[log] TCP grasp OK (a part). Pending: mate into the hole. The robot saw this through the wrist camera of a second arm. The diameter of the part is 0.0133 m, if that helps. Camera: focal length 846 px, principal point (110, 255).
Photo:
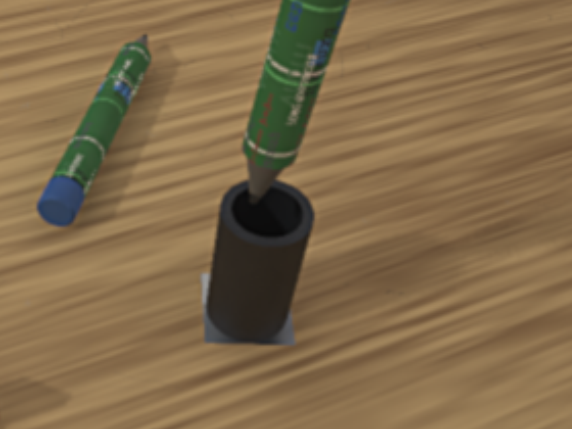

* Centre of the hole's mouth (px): (267, 211)
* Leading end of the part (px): (253, 202)
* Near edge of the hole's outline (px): (262, 237)
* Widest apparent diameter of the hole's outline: 73 px
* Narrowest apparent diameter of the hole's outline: 51 px
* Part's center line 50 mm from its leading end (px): (305, 33)
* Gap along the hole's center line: 5 mm
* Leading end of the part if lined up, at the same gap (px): (269, 197)
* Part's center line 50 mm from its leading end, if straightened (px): (284, 36)
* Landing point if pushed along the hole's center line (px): (250, 215)

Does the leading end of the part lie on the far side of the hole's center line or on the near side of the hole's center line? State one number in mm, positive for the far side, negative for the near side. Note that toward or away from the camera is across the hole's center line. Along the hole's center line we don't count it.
-3

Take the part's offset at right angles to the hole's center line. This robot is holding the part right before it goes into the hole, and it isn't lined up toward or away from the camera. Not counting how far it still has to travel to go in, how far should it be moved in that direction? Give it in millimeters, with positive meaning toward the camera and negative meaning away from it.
-3 mm

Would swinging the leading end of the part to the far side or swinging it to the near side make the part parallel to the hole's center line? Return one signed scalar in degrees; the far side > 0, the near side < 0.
3

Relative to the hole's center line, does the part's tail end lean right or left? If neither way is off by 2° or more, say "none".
Right
